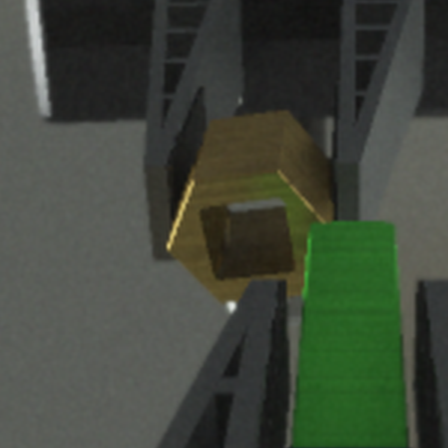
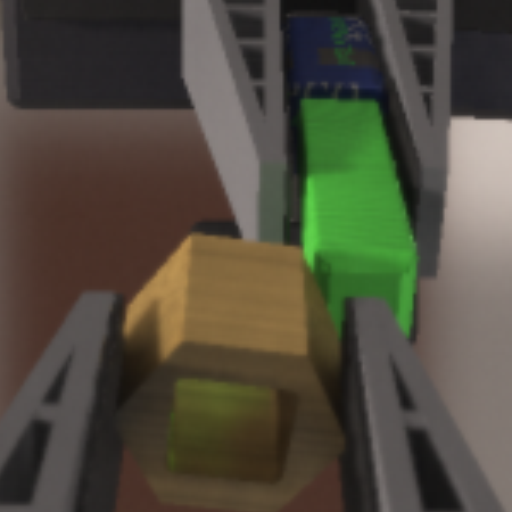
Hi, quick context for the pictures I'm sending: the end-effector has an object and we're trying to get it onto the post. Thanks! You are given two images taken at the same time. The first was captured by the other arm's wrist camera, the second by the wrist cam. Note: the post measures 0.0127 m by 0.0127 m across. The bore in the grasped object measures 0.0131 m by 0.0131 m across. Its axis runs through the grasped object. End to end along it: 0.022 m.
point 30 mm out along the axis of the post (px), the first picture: [353, 174]
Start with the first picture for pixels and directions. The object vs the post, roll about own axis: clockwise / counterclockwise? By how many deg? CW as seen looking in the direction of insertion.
clockwise, 7°
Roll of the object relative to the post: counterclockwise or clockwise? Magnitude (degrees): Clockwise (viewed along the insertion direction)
clockwise, 7°
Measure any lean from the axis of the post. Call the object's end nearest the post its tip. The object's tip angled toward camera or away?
away
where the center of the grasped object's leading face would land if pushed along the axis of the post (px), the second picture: [233, 314]
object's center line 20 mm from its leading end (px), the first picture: [258, 180]
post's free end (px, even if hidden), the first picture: [352, 253]
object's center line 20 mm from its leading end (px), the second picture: [230, 419]
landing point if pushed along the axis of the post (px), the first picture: [247, 242]
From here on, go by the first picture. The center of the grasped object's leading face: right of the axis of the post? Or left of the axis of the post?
left
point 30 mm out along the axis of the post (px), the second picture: [386, 450]
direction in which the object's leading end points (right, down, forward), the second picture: [-0.01, -0.61, 0.79]
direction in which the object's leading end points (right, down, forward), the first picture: [0.00, 0.60, -0.80]
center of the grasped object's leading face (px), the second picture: [233, 317]
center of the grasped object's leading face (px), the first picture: [248, 240]
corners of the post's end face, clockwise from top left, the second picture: [323, 265], [410, 267], [402, 341], [319, 339]
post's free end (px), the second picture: [364, 304]
